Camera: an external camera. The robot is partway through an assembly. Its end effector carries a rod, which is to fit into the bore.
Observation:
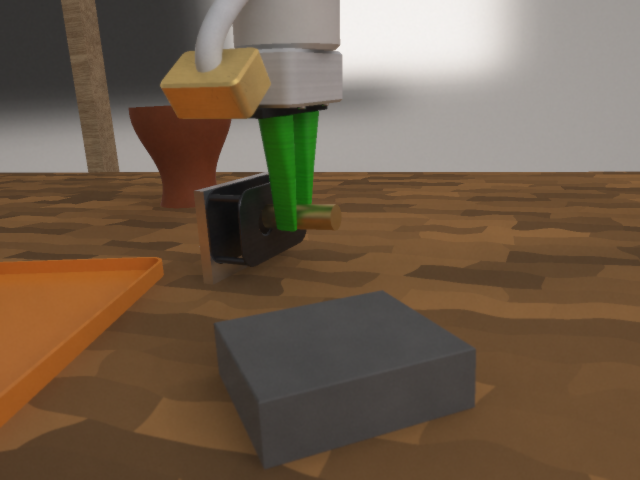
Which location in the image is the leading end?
[268, 216]

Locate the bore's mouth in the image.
[266, 221]

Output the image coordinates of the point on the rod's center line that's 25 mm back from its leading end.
[298, 216]

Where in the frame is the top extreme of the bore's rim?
[267, 208]

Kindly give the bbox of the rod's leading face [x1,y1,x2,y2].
[261, 204, 274, 228]

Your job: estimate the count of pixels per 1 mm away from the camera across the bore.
0.7

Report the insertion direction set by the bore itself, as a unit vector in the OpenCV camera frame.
[-0.89, -0.07, 0.45]

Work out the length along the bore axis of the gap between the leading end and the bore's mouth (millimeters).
0

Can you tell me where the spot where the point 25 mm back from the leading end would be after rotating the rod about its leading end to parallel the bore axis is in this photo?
[298, 217]

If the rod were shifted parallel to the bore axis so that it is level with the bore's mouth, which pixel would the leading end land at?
[267, 216]

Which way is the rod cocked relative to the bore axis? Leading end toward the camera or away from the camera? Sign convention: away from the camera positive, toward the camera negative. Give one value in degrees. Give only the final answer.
0

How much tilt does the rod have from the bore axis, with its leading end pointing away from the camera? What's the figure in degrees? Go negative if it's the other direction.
0

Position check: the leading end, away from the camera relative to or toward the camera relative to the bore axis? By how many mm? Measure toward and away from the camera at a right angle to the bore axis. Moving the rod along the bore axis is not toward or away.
2 mm away

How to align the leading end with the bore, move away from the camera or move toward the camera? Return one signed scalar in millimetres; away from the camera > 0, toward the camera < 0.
-2

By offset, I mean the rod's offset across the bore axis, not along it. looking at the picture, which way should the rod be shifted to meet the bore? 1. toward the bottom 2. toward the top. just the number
1
